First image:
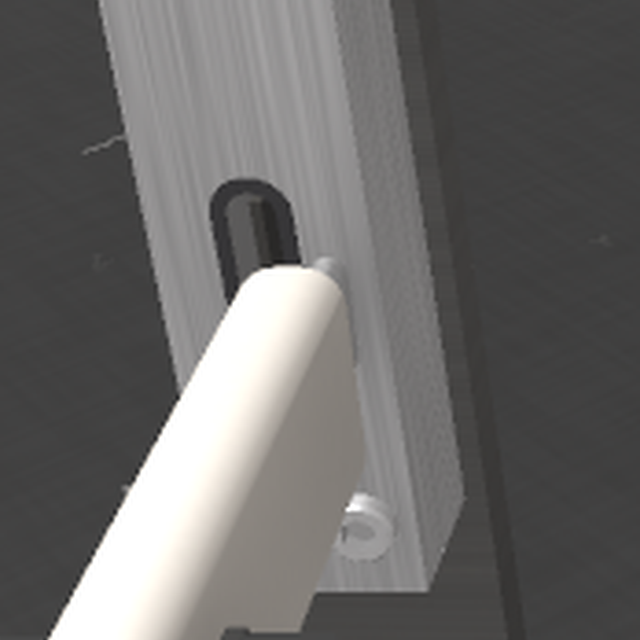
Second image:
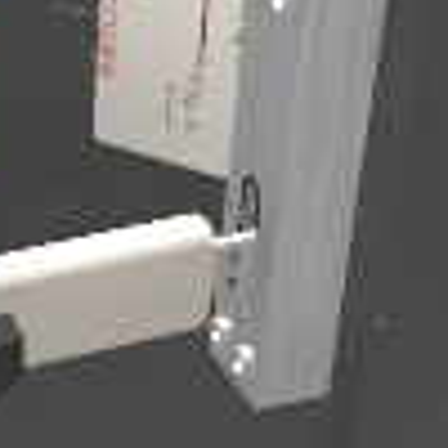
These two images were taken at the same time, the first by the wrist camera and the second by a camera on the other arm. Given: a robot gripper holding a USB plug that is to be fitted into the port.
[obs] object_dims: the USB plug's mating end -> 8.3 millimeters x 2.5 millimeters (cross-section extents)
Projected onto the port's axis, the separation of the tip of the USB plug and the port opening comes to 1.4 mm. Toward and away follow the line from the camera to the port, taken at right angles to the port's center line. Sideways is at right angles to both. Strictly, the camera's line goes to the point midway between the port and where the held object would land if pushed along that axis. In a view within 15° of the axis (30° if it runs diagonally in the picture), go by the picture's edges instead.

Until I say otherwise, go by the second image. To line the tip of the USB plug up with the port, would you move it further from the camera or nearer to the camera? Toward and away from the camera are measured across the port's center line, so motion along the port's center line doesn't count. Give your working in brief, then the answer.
The second image: tip at (252, 259), port at (249, 215)
The first image: tip at (334, 313), port at (259, 256)
Let g be the gap along the axis, d the offset away from the second image's camera, and s the offset downward in the second image
s ≈ 5.4 mm
In the second image it looks 0.5 mm out along the axis: 0.92 g + 0.4 d = 0.5
In the first image it looks 0.8 mm out along the axis: 0.57 g + 0.78 d + 0.26 s = 0.8
Solving: g = 1.3 mm, d = -1.7 mm
=> further
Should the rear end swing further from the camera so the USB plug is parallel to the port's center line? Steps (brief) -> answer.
Tip at (252, 259)
30 mm back along its center line: (28, 308)
If it were straight, that would be at (24, 303)
The difference has a component of 2.7 px nearer to the camera
At about 2.42 px/mm, that's 2.7 / 2.42 = 1.1 mm
Its rear end leans asin(1.1 / 30) = 2° that way, so its tip points further from the camera
=> yes
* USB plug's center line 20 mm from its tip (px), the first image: (245, 504)
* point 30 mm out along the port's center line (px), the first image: (72, 552)
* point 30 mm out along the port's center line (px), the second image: (23, 258)
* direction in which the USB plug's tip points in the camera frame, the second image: [0.95, -0.23, 0.23]
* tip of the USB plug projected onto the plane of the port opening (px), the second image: (262, 257)
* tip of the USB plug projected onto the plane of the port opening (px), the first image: (340, 302)
